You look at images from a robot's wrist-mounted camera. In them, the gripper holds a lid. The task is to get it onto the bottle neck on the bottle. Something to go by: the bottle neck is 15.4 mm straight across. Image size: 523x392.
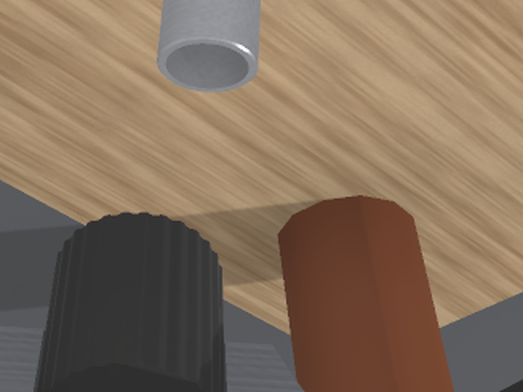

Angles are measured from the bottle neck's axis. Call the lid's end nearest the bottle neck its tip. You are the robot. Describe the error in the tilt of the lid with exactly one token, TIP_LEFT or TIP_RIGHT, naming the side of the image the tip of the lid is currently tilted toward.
TIP_LEFT

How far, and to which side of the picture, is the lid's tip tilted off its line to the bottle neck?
2° to the left

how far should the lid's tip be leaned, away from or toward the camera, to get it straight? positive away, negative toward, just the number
-23°

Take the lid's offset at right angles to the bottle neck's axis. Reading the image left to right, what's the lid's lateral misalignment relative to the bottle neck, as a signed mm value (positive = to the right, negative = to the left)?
-7.3 mm
